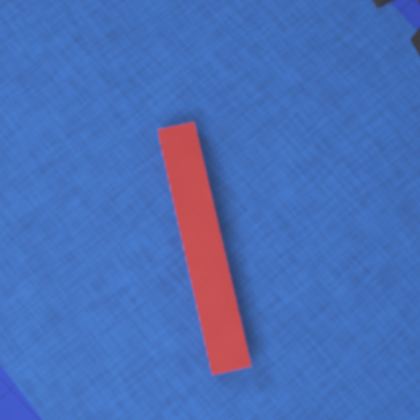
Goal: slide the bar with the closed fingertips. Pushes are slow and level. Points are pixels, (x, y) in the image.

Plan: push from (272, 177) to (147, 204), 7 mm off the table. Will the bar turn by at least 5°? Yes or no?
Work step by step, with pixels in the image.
In the image, it goes mostly left.
The center of mass is at (202, 245).
The push's line passes above the center of mass.
Pushing left, above the center of mass, turns it counterclockwise.
Answer: Yes
